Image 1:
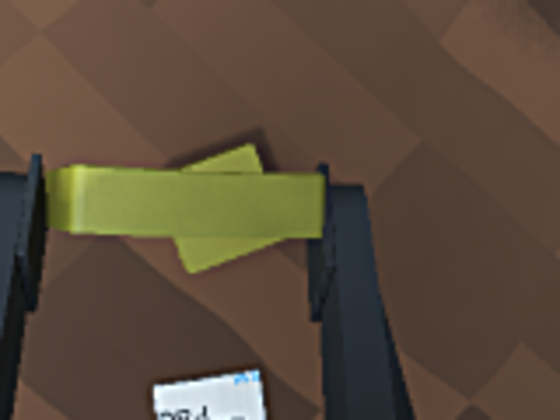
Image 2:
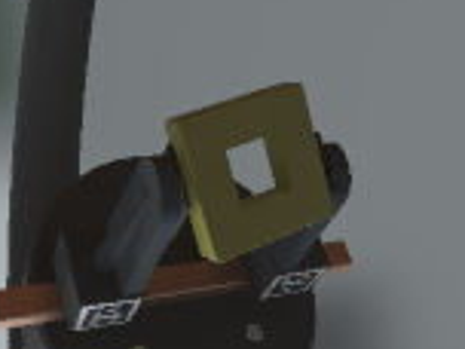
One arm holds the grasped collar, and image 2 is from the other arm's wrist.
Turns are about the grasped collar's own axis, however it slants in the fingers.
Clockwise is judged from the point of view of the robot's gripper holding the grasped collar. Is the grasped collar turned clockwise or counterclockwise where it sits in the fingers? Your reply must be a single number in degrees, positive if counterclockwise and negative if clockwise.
-13

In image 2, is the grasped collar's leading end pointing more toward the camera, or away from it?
Toward

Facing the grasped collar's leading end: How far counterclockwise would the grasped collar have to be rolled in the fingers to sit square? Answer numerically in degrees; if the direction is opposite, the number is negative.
-13

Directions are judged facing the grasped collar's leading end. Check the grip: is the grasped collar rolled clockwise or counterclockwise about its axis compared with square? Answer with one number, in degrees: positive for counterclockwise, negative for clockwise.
13

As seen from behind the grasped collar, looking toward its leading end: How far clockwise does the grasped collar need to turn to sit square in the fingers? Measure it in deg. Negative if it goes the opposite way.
-13
